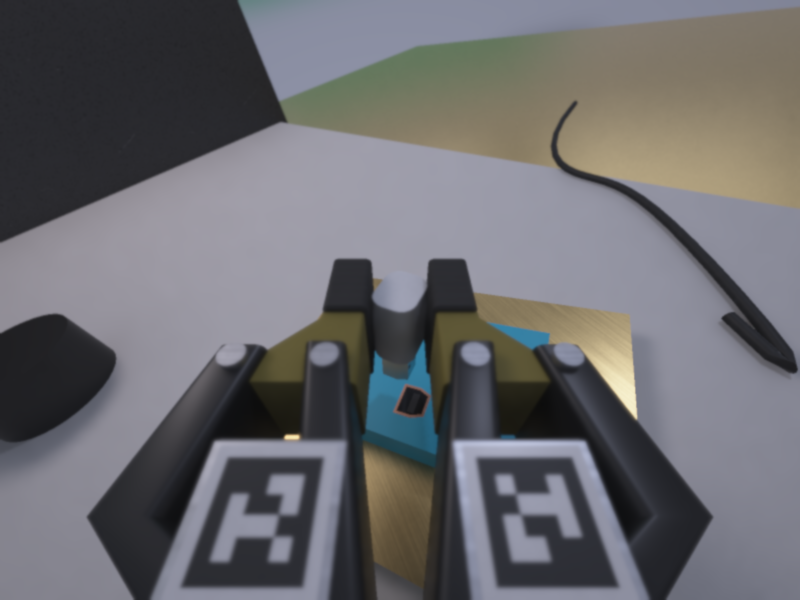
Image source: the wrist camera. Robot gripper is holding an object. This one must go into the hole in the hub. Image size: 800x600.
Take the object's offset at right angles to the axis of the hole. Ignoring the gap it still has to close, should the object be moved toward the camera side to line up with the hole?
Yes
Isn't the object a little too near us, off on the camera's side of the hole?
No
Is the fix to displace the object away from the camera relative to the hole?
No
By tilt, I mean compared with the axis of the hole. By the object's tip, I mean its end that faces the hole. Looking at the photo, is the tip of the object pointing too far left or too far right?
It's pointing too far left.
